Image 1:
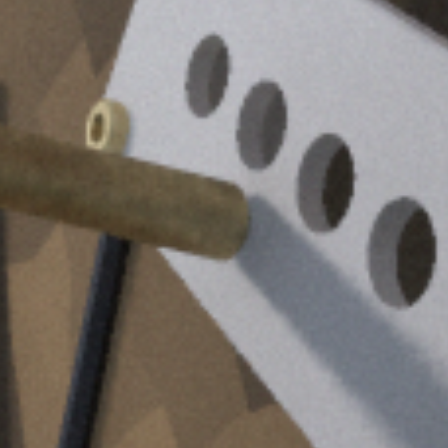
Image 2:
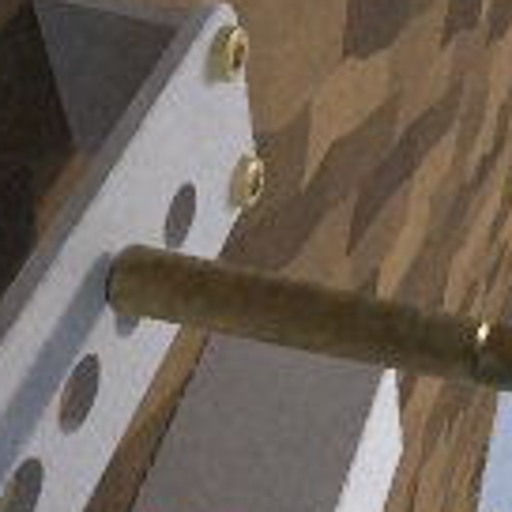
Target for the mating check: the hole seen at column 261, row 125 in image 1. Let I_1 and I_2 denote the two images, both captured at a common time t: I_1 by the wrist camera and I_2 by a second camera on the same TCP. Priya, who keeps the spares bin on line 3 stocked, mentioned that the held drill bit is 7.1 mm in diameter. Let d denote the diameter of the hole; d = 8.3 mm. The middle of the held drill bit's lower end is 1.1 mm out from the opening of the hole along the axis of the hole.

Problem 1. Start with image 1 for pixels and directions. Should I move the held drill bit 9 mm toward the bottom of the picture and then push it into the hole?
Not yet. That move goes the wrong way. Shift the held drill bit 9 mm toward the top of the picture. Then guide it straight in.

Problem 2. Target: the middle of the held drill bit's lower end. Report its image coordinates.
(233, 223)

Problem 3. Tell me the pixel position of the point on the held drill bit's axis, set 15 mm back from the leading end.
(77, 185)

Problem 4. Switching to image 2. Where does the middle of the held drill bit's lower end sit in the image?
(118, 275)

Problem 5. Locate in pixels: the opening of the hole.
(133, 300)

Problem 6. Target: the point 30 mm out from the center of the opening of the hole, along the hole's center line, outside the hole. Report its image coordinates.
(417, 355)

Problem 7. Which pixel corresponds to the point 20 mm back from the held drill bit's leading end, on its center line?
(322, 319)

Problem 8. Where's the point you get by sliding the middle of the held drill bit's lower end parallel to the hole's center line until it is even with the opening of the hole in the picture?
(106, 273)

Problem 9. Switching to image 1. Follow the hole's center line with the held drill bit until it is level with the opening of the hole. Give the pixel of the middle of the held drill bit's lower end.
(244, 226)

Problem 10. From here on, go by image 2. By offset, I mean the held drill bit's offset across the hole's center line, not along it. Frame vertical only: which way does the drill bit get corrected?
Toward the bottom
